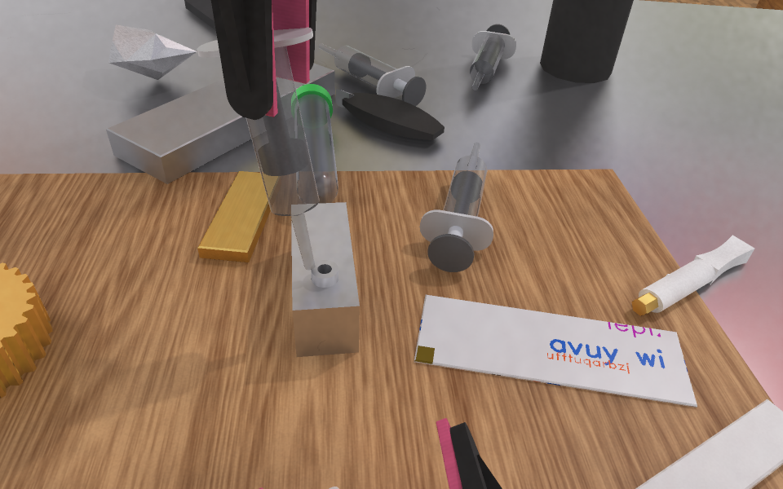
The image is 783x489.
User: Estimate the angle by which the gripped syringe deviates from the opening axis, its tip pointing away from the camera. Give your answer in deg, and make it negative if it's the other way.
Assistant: -10
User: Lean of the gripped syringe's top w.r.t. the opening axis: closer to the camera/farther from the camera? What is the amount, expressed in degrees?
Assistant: Farther, 10 deg
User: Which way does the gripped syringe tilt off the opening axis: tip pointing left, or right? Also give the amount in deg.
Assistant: Right, 9 deg
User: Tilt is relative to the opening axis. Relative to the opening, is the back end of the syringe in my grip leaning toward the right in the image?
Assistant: No
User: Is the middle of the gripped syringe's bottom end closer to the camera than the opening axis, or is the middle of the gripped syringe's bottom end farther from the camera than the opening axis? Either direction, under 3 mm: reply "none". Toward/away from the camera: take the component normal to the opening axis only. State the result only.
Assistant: none
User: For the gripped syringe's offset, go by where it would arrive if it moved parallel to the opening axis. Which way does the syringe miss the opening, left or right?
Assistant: left
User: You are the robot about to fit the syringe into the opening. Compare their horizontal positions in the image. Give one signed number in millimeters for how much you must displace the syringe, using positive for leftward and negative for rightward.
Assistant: -4.7 mm
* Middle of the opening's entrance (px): (324, 269)
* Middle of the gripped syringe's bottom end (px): (310, 267)
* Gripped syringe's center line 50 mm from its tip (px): (274, 119)
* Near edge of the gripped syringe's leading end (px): (309, 269)
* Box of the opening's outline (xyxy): [317, 264, 331, 273]
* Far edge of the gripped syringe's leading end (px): (310, 264)
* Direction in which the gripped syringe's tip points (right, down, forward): [0.13, 0.85, 0.51]
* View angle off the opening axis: 48 deg
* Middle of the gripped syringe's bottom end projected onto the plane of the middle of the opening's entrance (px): (310, 269)
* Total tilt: 14 deg
